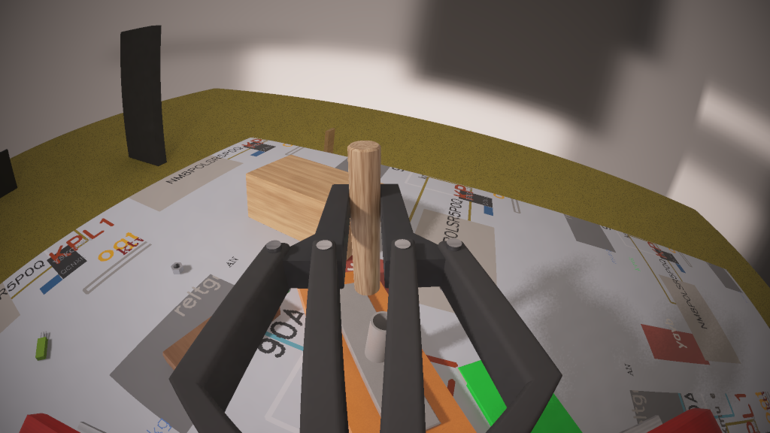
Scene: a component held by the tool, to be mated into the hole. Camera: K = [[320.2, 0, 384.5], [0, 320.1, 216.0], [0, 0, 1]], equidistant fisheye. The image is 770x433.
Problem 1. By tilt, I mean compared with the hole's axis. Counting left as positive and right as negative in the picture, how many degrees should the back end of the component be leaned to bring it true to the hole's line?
-8°

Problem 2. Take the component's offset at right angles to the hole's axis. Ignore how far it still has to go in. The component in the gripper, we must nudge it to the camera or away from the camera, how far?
Away from the camera, 3.7 mm.

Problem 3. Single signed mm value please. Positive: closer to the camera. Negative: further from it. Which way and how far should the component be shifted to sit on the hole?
-3.7

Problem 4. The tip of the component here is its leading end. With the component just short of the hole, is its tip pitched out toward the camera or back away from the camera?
Back away from the camera

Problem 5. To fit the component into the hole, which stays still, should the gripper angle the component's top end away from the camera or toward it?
Angle the top end 2 degrees away from the camera.

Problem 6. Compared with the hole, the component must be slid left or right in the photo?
Right

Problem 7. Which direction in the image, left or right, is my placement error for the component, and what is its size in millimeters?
Left, 11.7 mm
